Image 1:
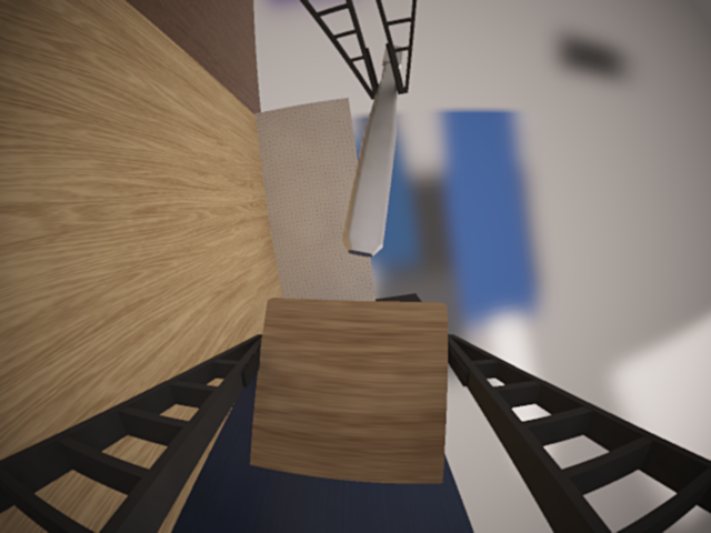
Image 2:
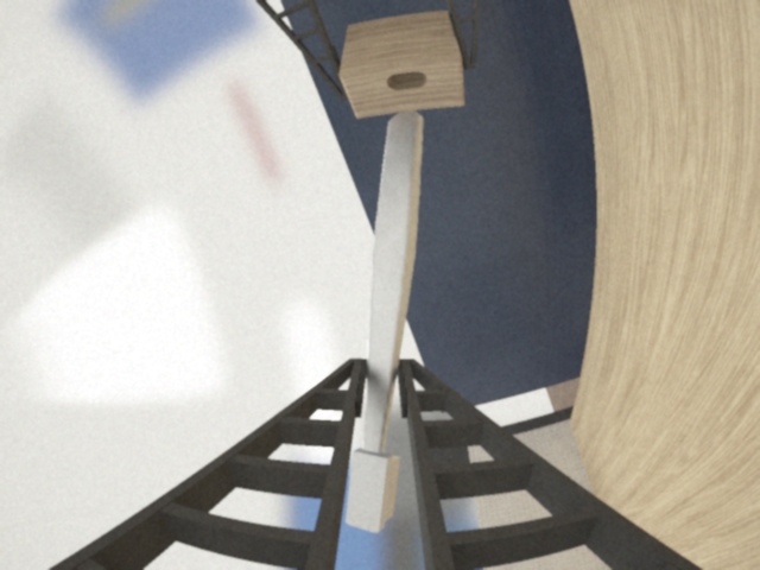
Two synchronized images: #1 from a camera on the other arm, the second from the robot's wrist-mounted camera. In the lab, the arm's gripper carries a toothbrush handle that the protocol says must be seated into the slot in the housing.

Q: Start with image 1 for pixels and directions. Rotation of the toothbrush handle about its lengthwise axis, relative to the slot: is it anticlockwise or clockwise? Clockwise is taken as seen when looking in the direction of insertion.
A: anticlockwise
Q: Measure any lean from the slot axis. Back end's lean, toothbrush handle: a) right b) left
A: a
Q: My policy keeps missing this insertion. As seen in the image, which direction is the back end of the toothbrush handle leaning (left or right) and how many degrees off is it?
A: Right, 5 degrees
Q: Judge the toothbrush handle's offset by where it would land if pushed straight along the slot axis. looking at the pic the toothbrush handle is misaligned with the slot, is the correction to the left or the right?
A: to the left
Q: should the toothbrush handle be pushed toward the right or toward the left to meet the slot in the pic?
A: toward the left
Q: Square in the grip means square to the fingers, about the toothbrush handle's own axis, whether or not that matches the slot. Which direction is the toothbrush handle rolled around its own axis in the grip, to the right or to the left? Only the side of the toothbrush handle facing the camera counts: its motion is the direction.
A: right
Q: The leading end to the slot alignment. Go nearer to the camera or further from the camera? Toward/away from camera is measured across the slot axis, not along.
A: nearer
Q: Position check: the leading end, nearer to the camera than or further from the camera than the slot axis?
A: further
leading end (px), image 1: [360, 253]
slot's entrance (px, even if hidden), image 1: [351, 307]
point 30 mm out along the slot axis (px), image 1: [357, 223]
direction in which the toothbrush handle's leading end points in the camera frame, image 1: [-0.16, 0.91, -0.38]
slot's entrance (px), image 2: [406, 80]
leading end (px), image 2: [406, 114]
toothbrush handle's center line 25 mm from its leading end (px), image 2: [402, 161]
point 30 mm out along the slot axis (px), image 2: [409, 126]
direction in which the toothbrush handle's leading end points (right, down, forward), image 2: [0.10, -0.96, 0.28]
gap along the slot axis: 20 mm
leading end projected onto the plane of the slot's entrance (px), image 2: [404, 86]
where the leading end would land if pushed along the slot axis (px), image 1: [356, 309]
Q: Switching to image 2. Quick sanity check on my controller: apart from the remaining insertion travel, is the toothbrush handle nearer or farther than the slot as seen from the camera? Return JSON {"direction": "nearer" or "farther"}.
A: {"direction": "farther"}
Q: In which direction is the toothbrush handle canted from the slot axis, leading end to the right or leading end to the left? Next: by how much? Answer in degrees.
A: 5 degrees right
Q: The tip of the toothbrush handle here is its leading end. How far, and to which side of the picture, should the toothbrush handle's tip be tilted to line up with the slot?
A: 5° to the left
